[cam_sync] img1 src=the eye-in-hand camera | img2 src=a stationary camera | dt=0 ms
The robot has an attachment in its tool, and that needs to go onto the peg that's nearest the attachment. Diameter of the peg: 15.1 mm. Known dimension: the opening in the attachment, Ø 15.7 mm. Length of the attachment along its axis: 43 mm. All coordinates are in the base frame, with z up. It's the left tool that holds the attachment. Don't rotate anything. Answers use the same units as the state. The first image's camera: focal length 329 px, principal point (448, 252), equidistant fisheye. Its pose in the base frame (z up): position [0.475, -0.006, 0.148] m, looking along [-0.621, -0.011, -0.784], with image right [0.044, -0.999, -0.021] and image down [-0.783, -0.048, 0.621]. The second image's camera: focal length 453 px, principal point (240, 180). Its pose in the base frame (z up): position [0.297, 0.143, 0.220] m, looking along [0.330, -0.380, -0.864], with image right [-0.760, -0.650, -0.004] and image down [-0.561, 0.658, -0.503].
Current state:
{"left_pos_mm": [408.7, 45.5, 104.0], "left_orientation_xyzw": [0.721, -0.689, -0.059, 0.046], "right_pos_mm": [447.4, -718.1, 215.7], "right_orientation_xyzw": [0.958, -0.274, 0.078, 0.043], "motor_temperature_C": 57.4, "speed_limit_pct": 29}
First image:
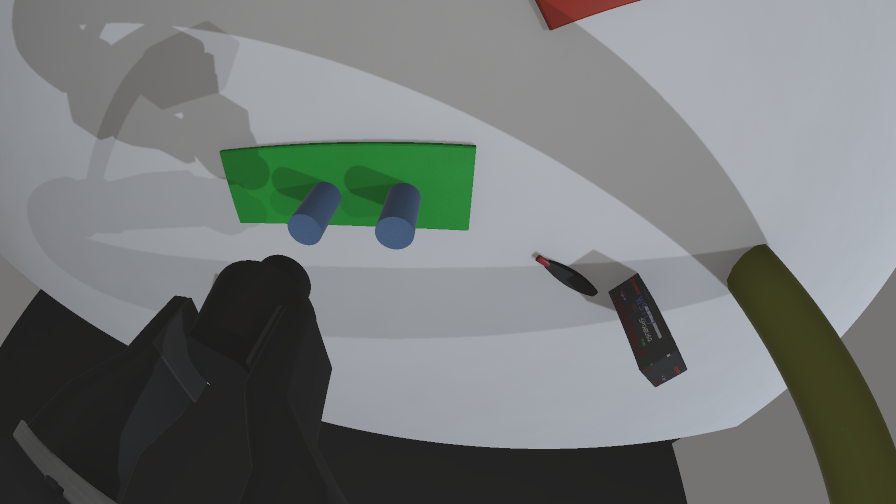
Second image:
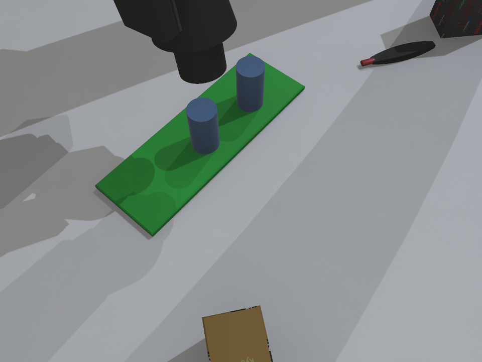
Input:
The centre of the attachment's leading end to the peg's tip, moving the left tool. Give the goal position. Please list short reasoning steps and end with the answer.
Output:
Now at [408.7, 45.5, 104.0]
Move by [2.5, 1.5, -27.1]
x: 408.7 + 2.5 = 411.2
y: 45.5 + 1.5 = 47.0
z: 104.0 - 27.1 = 76.9
Final answer: [411.2, 47.0, 76.9]
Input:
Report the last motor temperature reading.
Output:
57.4 C
